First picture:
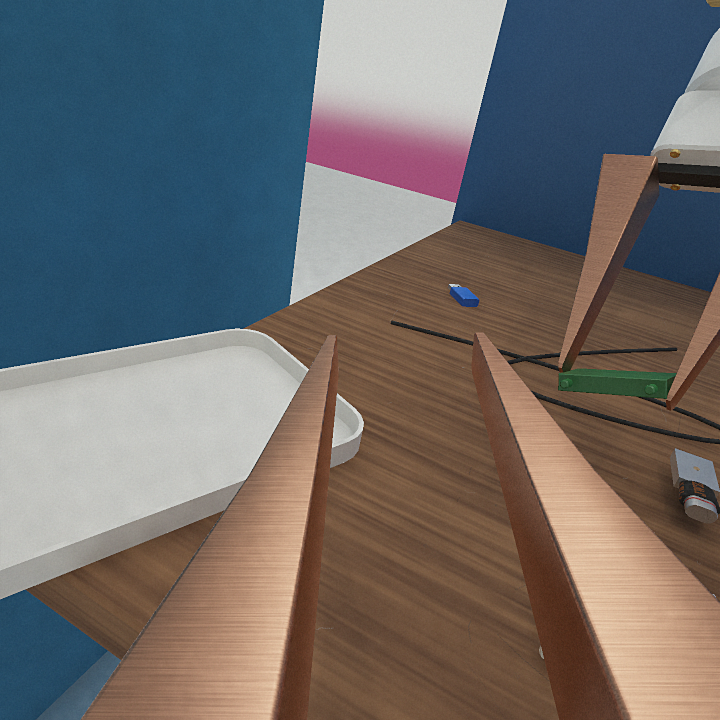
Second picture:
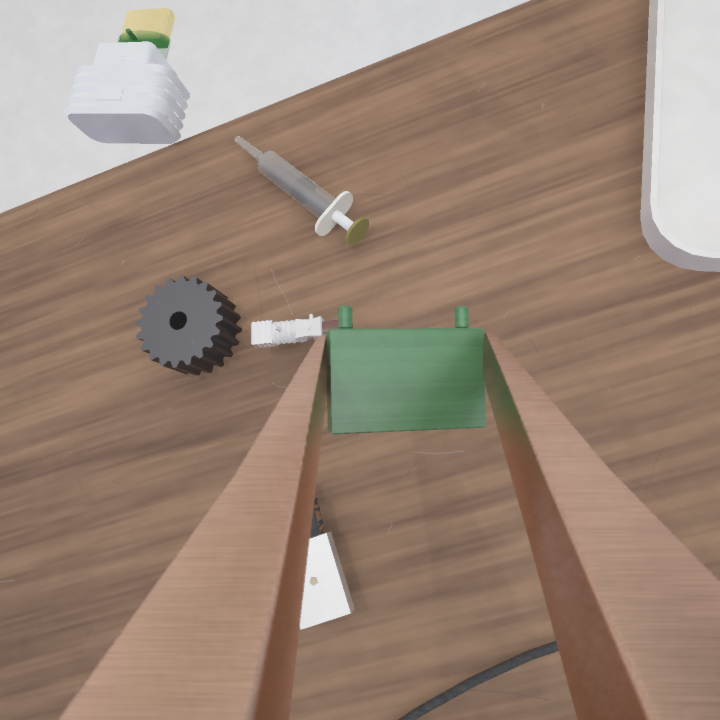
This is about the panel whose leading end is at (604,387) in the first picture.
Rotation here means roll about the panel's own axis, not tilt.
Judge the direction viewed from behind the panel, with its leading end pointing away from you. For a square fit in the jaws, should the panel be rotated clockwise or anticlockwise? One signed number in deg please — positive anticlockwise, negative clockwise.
+14.1

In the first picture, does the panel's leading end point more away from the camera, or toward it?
toward
